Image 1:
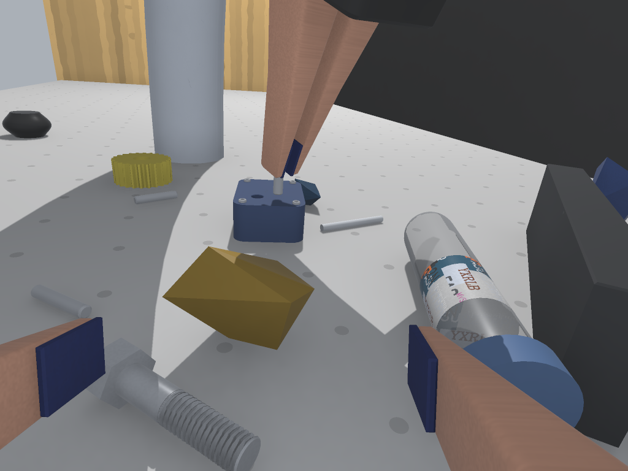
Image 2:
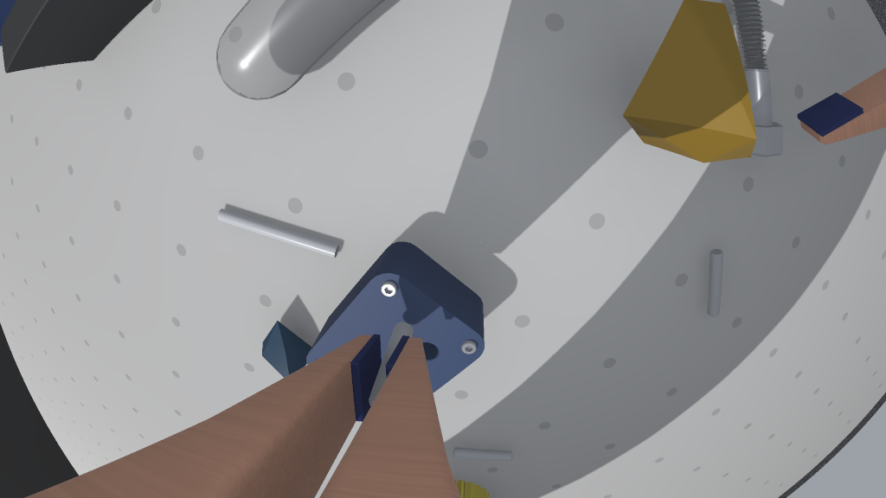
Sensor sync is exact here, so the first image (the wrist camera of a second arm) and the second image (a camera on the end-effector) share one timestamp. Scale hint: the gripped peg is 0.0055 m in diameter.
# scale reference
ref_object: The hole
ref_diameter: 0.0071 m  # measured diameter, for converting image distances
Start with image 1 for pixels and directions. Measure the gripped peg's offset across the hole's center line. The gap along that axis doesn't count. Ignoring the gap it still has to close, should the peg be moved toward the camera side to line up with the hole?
No
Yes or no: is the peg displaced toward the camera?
Yes
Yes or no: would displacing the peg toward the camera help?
No
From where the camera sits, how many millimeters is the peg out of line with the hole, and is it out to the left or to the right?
12.0 mm, to the right
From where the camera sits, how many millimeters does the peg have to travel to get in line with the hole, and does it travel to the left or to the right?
12.0 mm, to the left
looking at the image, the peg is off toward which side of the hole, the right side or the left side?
the right side
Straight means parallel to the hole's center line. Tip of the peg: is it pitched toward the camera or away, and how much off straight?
Toward, 4.0°
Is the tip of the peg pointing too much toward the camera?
Yes
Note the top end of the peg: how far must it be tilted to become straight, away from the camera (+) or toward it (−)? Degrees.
-4.0°
